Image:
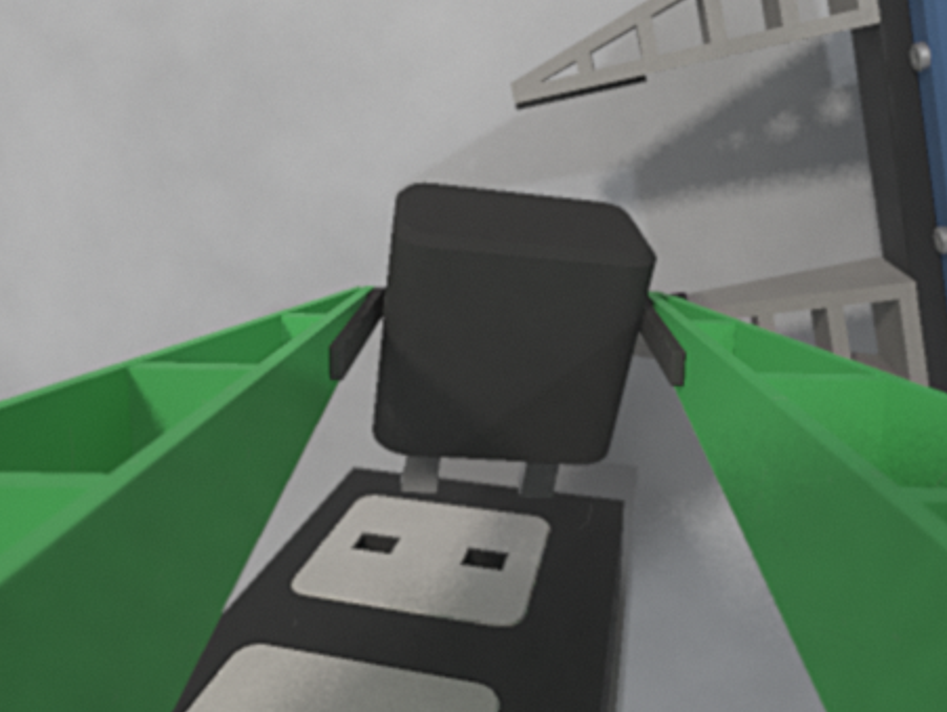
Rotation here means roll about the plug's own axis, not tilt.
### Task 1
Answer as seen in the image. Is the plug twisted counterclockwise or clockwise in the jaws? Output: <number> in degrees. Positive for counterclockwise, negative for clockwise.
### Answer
6.0
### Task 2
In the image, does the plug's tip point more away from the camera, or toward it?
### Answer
away
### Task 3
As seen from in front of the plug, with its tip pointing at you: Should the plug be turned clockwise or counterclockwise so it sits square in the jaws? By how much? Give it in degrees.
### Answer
counterclockwise, 6.0°
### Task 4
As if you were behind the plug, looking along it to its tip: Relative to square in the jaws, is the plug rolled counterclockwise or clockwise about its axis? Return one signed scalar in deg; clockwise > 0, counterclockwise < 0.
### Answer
-6.0
